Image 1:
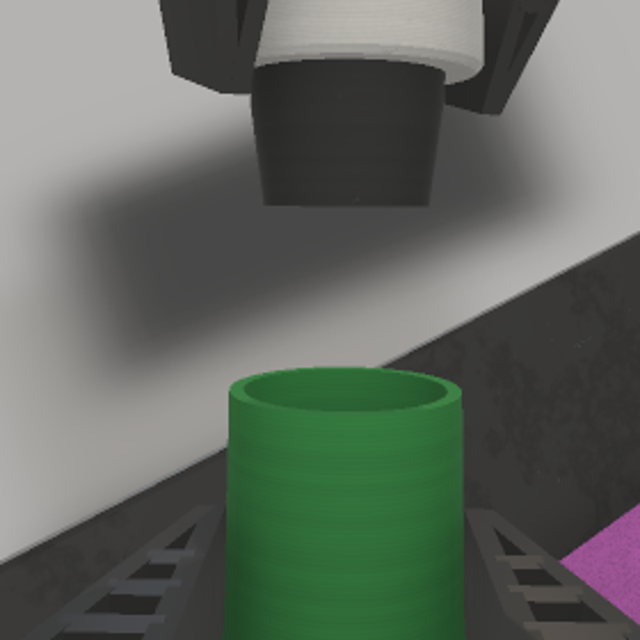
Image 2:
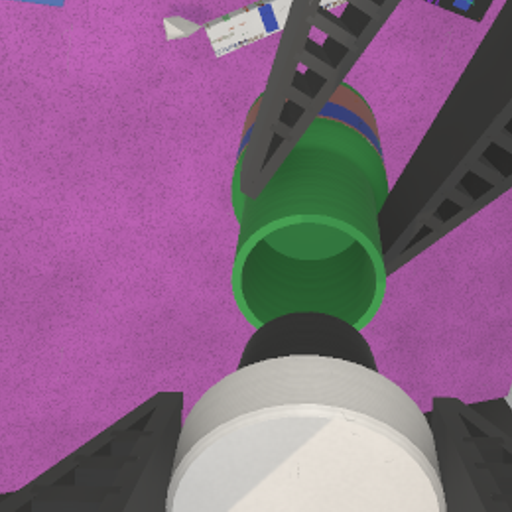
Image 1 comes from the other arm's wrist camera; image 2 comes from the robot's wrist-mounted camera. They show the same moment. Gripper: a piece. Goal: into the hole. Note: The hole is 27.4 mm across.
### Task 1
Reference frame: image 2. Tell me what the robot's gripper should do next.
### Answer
It's lined up and straight, so guide it straight in.
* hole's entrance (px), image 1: (345, 388)
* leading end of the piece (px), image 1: (346, 206)
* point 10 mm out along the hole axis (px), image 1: (345, 312)
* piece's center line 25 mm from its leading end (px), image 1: (347, 29)
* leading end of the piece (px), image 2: (307, 368)
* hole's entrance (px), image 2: (308, 282)
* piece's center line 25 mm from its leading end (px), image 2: (305, 495)
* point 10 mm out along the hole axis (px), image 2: (308, 314)
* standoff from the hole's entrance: 24 mm
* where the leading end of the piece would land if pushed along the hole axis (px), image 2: (308, 282)
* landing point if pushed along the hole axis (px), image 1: (345, 388)
